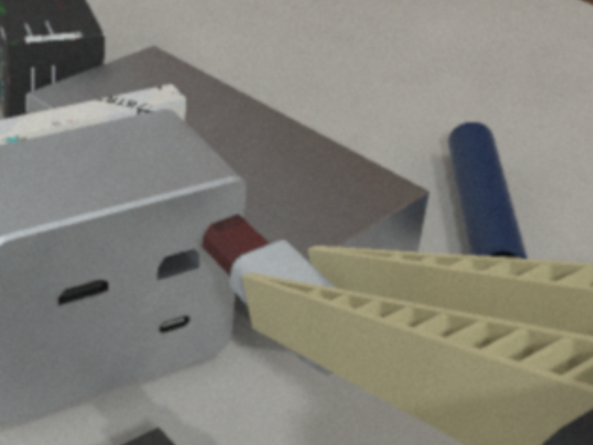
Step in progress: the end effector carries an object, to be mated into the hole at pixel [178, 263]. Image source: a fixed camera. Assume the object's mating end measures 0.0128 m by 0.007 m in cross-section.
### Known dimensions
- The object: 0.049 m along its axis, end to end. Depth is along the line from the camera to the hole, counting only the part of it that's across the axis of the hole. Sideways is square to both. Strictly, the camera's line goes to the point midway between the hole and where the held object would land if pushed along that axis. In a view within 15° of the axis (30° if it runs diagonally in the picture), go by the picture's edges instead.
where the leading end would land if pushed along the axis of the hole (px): [205, 210]
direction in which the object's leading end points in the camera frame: [-0.56, -0.47, 0.69]
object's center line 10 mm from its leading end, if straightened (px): [242, 250]
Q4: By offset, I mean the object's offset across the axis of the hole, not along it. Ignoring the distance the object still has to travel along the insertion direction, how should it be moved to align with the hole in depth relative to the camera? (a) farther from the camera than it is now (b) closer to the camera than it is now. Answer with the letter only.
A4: a
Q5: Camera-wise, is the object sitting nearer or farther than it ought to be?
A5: nearer
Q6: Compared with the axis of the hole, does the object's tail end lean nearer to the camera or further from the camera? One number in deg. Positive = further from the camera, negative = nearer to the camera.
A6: 7.0
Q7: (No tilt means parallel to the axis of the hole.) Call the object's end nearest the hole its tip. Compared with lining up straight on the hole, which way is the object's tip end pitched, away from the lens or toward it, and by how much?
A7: Toward the lens, 7.0°
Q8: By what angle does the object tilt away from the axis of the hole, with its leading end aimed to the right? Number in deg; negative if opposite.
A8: -2.6
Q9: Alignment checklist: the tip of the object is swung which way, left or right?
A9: left
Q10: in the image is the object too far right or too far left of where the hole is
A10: too far right
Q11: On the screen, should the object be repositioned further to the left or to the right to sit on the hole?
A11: It should be repositioned further to the left.
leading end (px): [222, 228]
